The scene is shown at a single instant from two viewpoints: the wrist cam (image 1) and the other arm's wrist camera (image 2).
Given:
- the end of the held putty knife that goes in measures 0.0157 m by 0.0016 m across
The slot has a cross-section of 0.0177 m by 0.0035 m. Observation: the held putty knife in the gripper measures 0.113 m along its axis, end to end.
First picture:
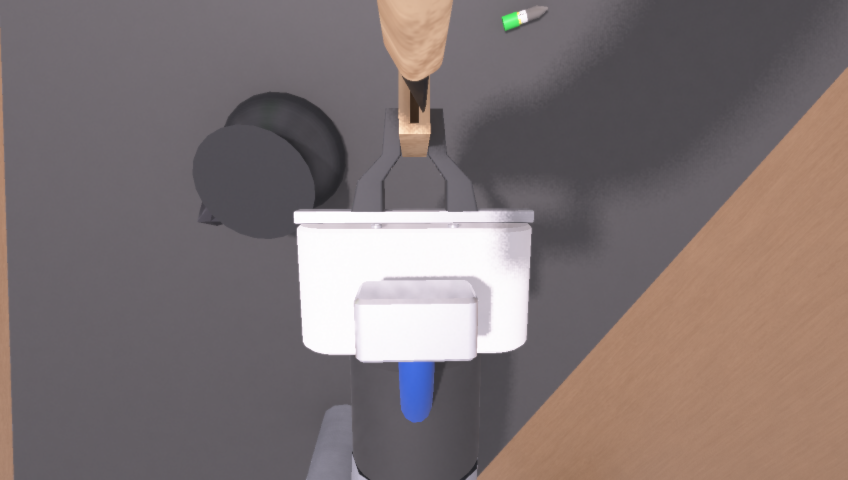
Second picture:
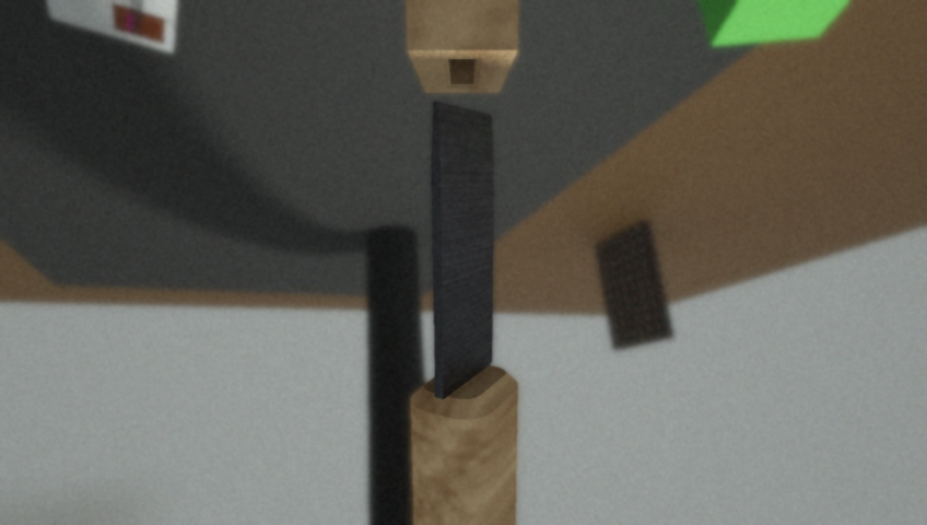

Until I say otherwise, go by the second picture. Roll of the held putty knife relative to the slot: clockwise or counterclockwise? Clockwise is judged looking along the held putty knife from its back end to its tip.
Counterclockwise
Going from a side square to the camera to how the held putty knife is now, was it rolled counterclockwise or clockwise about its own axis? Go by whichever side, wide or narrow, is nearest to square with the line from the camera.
Counterclockwise
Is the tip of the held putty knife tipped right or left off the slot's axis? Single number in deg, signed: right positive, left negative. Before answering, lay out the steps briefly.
Tip at (465, 108)
50 mm back along its center line: (466, 436)
If it were straight, that would be at (466, 436)
The difference has a component of 0.0 px right
At about 6.29 px/mm, that's 0.0 / 6.29 = 0.0 mm
Its back end leans asin(0.0 / 50) = 0° that way
Final answer: 0
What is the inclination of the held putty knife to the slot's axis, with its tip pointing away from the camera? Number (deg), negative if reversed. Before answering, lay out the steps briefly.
Tip at (465, 108)
50 mm back along its center line: (466, 436)
If it were straight, that would be at (466, 436)
The difference has a component of 0.0 px farther from the camera
At about 3.34 px/mm, that's 0.0 / 3.34 = 0.0 mm
Its back end leans asin(0.0 / 50) = 0° that way
Final answer: 0
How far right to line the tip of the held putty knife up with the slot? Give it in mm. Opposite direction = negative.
-0.4
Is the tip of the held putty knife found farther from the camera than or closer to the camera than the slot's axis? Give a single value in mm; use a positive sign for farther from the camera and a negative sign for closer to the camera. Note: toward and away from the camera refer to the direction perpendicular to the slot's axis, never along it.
0.7
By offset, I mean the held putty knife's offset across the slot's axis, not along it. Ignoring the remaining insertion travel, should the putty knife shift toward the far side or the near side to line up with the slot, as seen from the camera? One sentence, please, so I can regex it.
It should shift toward the near side.
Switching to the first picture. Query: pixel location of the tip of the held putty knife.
(413, 94)
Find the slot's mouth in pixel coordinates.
(414, 99)
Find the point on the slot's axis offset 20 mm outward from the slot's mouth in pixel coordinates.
(414, 82)
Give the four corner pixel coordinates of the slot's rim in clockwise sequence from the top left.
(409, 76), (418, 76), (419, 122), (409, 122)
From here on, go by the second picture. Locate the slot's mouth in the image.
(462, 75)
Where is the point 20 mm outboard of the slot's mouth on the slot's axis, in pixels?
(463, 221)
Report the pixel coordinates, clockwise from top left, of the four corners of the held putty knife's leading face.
(432, 101), (437, 100), (492, 114), (487, 115)
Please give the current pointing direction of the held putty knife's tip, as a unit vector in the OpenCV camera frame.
[0.00, -0.99, -0.17]
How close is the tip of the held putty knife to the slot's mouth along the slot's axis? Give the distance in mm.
4.3 mm
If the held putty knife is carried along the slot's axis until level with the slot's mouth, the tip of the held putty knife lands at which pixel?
(465, 76)
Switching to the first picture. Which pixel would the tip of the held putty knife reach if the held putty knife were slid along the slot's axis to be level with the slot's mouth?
(413, 97)
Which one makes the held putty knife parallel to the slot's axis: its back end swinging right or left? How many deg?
0°
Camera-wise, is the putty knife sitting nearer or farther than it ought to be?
farther
